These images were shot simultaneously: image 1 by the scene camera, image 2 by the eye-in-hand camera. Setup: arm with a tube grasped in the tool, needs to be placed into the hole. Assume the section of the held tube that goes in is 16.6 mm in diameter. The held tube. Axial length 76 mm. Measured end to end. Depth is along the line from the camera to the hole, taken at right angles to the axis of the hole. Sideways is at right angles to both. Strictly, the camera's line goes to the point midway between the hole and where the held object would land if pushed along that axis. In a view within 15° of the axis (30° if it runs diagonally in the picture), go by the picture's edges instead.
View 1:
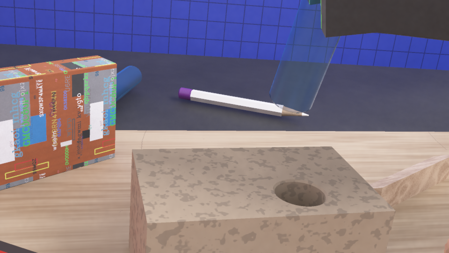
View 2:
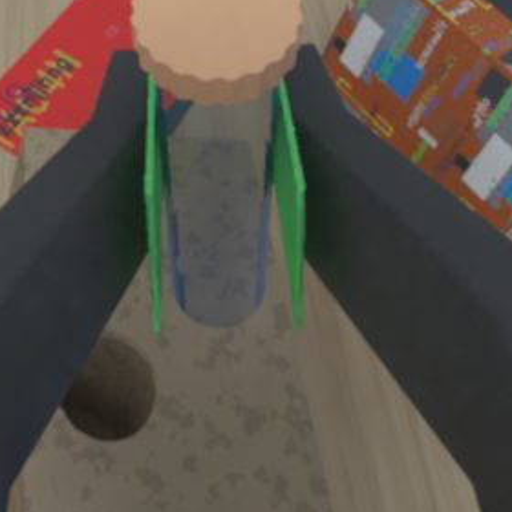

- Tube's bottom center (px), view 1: (289, 100)
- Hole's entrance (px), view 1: (300, 192)
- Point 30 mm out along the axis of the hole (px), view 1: (313, 117)
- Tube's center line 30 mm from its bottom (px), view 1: (316, 30)
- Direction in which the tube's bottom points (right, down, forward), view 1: [-0.23, 0.77, 0.59]
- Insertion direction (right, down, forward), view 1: [-0.10, 0.92, 0.37]
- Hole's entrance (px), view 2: (107, 385)
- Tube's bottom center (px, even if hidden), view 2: (218, 282)
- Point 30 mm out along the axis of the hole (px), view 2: (142, 305)
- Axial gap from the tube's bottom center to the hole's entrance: 31.2 mm
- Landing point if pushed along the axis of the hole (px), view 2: (175, 365)
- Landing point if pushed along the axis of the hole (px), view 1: (278, 175)
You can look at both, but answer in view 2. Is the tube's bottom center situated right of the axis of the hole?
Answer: Yes
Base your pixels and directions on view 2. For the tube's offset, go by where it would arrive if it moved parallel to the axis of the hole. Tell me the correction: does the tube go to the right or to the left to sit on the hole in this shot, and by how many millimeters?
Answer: To the left, 9.9 millimeters
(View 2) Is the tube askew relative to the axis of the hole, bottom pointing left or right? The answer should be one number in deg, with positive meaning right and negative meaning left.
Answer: 12
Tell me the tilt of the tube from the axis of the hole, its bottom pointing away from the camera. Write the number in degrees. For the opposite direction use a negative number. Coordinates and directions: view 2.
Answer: 13
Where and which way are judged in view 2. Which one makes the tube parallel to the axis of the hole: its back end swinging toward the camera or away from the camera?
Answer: Away
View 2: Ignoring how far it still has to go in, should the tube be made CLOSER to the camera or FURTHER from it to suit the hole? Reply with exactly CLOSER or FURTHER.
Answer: CLOSER
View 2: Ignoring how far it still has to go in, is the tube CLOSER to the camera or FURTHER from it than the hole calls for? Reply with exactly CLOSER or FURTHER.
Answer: FURTHER
